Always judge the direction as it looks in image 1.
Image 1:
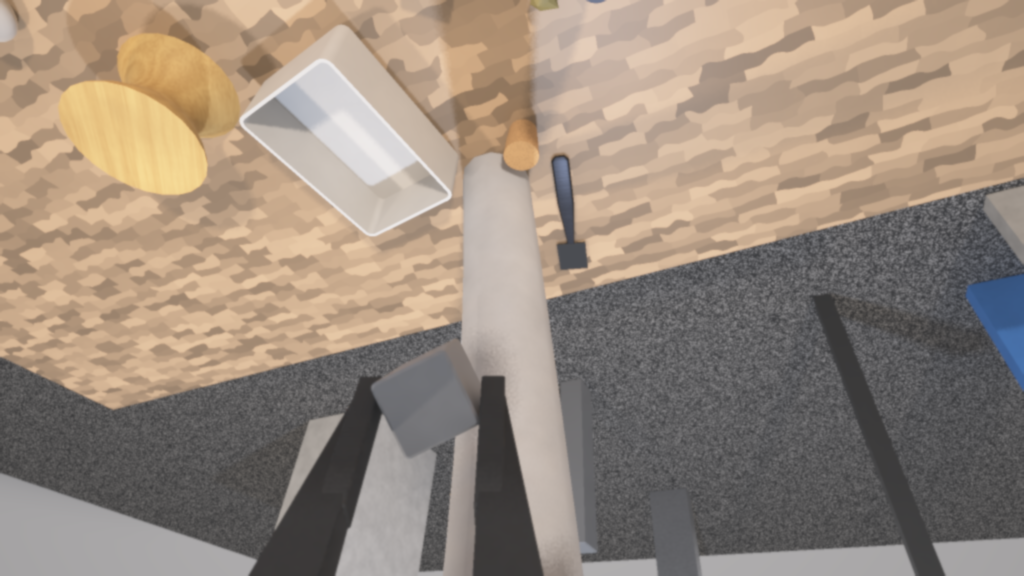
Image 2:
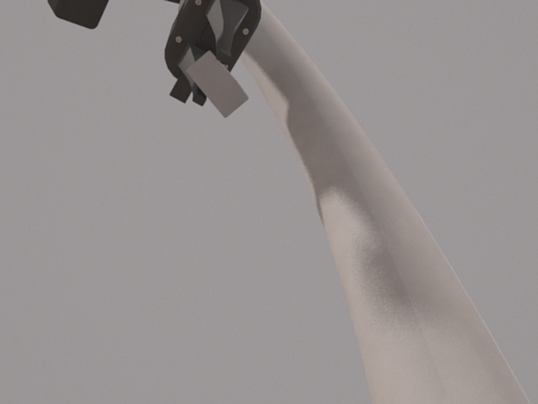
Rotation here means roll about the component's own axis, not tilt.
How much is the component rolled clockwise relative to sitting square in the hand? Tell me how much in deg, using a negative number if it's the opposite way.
-25.9
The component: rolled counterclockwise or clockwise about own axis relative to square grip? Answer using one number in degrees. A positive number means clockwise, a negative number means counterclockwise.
-25.9
